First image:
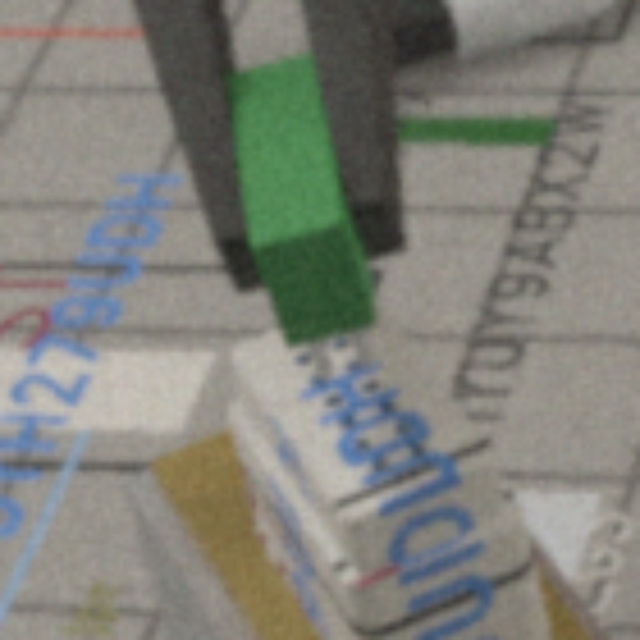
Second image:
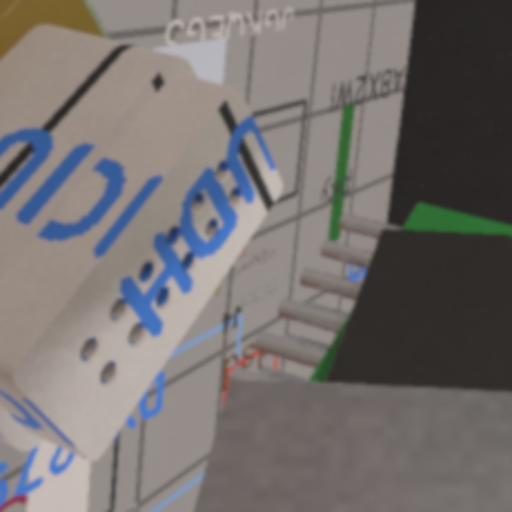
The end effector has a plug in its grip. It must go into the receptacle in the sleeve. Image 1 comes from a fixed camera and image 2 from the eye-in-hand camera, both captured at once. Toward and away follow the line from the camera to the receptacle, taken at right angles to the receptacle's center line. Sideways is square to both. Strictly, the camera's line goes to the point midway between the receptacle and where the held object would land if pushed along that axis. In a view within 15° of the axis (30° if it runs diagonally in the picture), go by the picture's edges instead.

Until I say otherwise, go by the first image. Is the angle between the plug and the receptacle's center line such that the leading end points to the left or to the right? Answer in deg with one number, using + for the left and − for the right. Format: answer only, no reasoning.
-4
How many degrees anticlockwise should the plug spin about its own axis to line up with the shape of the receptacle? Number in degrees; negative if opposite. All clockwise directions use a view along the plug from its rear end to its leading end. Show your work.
Across its leading end, its midline runs from (307, 303) to (363, 288)
Matched to the receptacle, that would run from (309, 309) to (361, 283)
So it's rolled about 17° clockwise
So: 17
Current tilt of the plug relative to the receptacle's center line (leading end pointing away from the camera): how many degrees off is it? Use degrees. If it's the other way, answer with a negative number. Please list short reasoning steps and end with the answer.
If it were straight, the plug would be seen about 54° from end-on
It's seen about 47° from end-on
Its rear end leans 54 - 47 = 7° nearer to the camera, so its leading end points further from the camera
So: 7
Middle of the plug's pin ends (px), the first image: (335, 296)
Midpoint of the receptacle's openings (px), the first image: (359, 402)
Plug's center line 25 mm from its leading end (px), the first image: (285, 151)
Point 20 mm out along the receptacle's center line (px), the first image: (330, 276)
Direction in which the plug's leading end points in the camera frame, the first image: [0.17, 0.72, 0.67]
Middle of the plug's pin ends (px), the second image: (294, 308)
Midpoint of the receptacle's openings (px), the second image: (169, 267)
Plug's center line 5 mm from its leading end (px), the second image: (336, 320)
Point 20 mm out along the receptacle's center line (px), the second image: (315, 318)
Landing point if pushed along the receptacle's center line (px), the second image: (170, 265)
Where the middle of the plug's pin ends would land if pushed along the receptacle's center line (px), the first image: (360, 403)
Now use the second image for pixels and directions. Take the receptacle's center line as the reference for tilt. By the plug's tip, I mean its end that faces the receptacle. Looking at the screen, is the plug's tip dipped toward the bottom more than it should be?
Yes
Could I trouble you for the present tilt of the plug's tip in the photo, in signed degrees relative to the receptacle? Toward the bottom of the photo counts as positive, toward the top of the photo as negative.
+3°
